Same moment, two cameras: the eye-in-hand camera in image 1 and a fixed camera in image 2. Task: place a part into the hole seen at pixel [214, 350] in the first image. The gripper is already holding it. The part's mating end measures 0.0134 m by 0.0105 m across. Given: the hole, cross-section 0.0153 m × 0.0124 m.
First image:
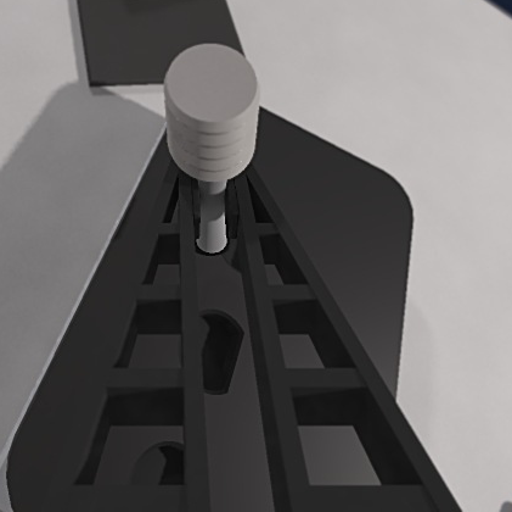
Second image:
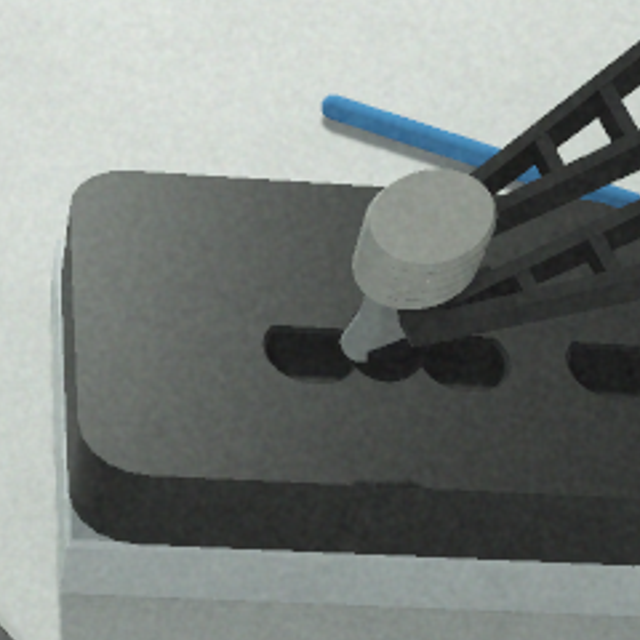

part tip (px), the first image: [209, 229]
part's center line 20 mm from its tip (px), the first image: [210, 174]
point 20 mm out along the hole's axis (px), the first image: [249, 339]
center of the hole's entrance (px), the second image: [463, 357]
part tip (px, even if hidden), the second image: [386, 345]
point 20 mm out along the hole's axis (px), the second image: [492, 271]
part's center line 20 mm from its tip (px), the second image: [405, 292]
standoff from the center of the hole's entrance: 14.7 mm
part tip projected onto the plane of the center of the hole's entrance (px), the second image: [368, 408]
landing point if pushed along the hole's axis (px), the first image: [189, 246]

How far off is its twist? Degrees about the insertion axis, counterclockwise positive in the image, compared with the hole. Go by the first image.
+21.9

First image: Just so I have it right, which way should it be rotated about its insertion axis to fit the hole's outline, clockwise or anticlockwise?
Clockwise

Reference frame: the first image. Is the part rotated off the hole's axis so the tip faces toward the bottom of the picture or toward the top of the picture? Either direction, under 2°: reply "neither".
down

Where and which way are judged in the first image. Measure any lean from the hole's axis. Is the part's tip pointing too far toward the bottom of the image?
Yes

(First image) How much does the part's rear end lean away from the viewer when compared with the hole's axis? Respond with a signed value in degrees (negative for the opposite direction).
-9.0

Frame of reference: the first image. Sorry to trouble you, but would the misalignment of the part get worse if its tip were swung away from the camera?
Yes

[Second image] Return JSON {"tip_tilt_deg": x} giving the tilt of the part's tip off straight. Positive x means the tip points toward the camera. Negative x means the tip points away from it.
{"tip_tilt_deg": -22.4}

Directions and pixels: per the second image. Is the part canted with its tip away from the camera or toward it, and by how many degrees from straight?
Tip away from the camera, 22.4°
